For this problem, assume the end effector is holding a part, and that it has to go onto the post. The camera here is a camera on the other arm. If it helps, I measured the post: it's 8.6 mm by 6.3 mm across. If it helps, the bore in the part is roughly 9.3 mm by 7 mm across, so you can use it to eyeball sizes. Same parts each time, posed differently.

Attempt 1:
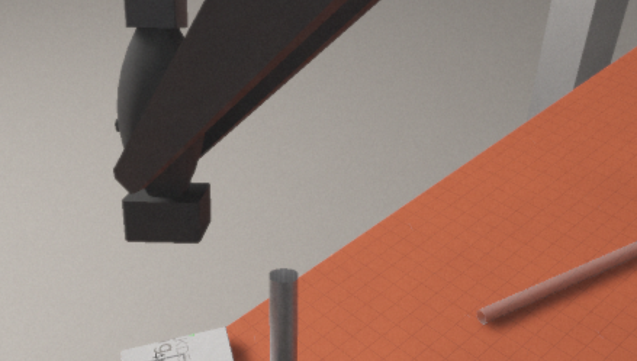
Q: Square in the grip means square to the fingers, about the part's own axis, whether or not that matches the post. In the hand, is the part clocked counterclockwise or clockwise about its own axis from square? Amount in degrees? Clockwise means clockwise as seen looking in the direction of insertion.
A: 14 degrees counterclockwise
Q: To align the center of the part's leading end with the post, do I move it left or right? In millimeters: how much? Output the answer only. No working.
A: 23 mm right
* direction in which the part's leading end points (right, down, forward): [-0.02, 0.91, 0.42]
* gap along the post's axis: 10 mm

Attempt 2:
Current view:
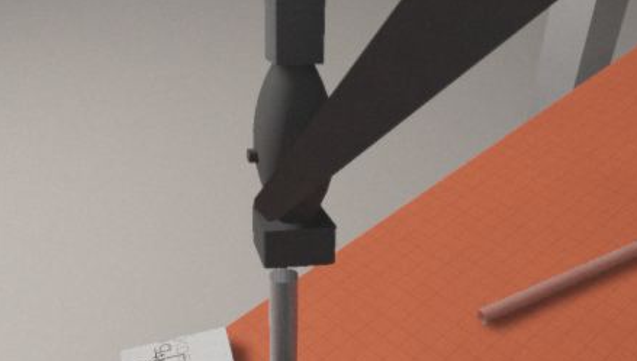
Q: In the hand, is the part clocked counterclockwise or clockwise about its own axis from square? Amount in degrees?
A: 25 degrees counterclockwise
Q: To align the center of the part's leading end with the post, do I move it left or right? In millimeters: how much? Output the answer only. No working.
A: 2 mm left
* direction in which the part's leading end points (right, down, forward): [0.00, 0.89, 0.46]
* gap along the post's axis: 5 mm

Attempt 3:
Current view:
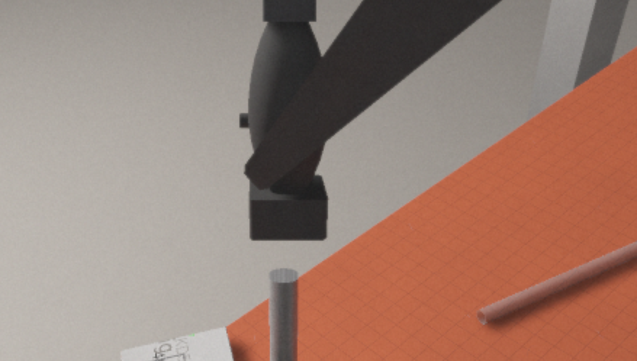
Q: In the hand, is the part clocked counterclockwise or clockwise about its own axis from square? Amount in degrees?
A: 17 degrees counterclockwise
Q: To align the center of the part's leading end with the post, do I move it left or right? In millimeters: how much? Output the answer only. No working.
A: 1 mm left
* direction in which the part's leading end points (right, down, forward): [0.00, 0.88, 0.47]
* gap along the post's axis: 12 mm

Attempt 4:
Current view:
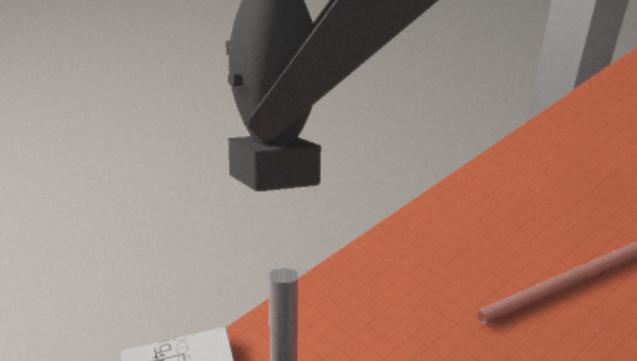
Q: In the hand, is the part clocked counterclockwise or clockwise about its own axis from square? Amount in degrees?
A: 24 degrees counterclockwise
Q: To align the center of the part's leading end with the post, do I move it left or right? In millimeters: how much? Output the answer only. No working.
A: 2 mm right
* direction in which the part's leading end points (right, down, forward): [0.00, 0.90, 0.43]
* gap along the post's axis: 18 mm

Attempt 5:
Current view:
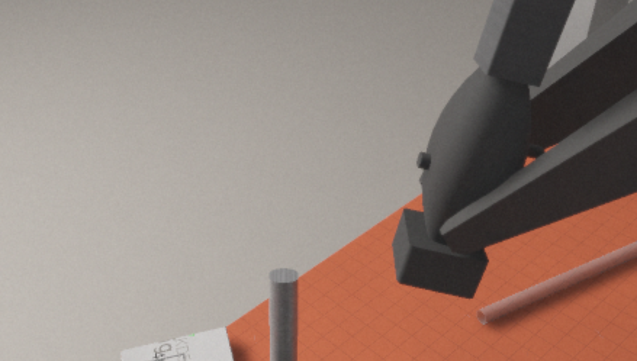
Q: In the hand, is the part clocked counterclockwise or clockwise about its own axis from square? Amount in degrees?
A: 4 degrees clockwise
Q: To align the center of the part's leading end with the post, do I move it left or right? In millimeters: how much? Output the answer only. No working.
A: 30 mm left
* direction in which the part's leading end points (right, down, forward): [-0.20, 0.81, 0.55]
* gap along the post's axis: 5 mm

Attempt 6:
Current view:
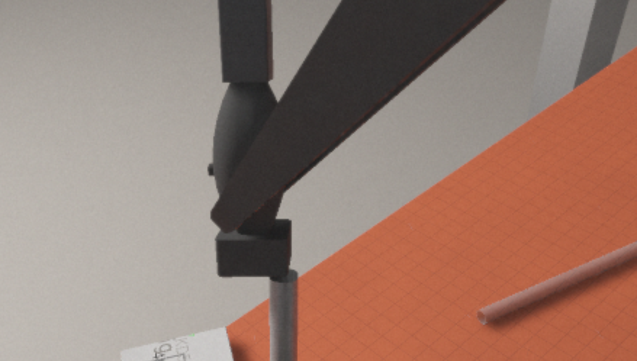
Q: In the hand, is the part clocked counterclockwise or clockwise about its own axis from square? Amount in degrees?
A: 14 degrees counterclockwise
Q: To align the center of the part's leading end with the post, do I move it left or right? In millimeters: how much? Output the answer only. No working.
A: 6 mm right
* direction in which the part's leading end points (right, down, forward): [0.02, 0.92, 0.39]
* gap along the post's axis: 1 mm

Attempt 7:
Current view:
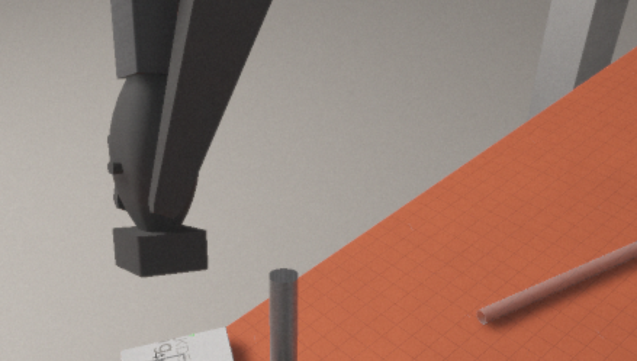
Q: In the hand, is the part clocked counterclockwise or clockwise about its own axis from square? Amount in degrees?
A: 3 degrees counterclockwise
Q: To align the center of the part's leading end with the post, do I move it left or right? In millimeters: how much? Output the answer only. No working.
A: 26 mm right
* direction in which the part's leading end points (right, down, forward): [0.02, 0.96, 0.27]
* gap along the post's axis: 2 mm

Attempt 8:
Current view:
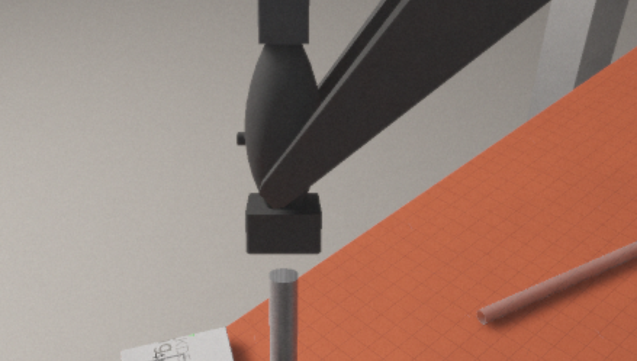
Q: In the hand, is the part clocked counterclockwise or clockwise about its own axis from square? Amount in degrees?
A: 0 degrees
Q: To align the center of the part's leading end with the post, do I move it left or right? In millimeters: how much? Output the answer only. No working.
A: 0 mm
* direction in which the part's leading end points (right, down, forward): [0.00, 0.90, 0.43]
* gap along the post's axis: 8 mm
